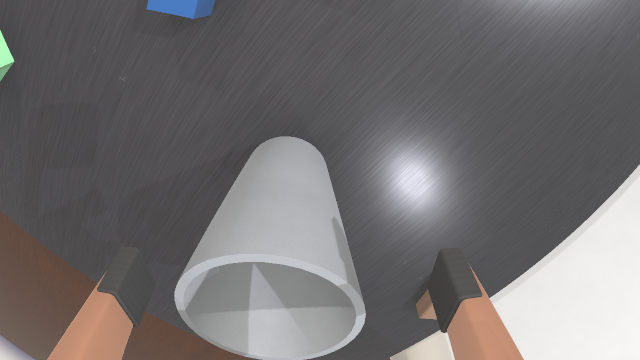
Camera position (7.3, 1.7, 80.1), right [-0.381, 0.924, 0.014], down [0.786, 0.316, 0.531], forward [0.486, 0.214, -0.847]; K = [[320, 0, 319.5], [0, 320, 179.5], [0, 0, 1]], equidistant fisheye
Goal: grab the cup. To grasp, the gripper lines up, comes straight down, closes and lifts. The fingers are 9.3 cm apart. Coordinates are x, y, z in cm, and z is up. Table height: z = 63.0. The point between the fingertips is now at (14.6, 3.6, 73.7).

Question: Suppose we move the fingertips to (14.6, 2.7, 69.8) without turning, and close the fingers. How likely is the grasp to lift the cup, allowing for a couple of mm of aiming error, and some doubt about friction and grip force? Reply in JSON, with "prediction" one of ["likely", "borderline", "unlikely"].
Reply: {"prediction": "unlikely"}
